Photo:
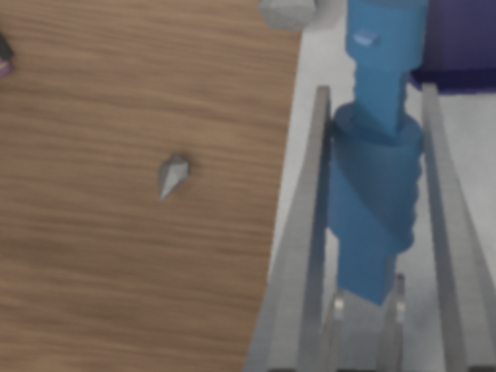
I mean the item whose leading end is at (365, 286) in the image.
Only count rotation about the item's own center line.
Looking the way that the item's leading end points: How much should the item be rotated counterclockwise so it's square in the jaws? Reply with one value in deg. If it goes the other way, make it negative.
+29
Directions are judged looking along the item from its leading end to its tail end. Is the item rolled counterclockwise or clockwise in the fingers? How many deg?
Counterclockwise, 29°
